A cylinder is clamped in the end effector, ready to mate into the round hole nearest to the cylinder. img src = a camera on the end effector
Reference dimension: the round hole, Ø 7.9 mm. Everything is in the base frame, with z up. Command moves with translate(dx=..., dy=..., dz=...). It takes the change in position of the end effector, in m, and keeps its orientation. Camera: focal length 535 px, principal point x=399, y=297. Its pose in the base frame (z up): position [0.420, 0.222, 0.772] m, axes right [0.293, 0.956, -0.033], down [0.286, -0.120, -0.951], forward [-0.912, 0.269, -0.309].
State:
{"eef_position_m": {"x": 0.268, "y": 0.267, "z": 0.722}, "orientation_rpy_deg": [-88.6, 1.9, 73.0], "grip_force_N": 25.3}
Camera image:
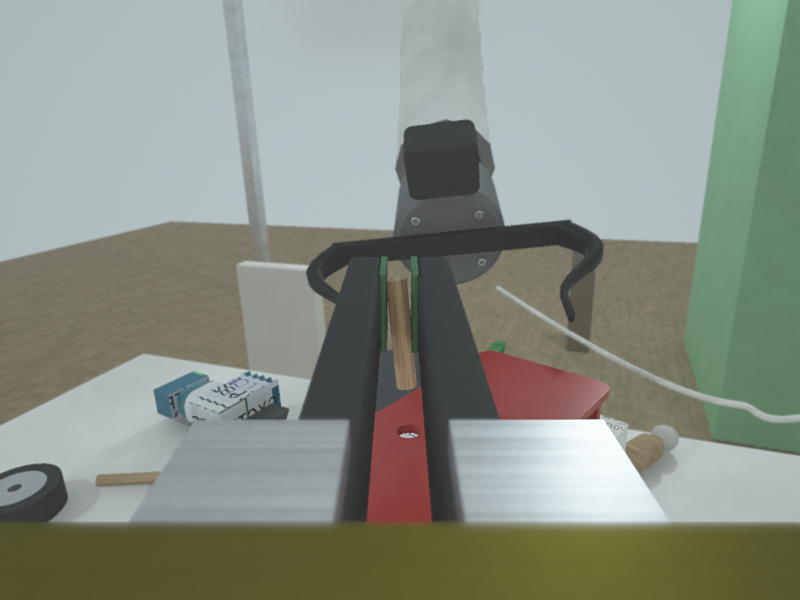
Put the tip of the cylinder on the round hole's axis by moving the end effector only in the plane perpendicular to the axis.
translate(dx=0.000, dy=0.000, dz=0.000)
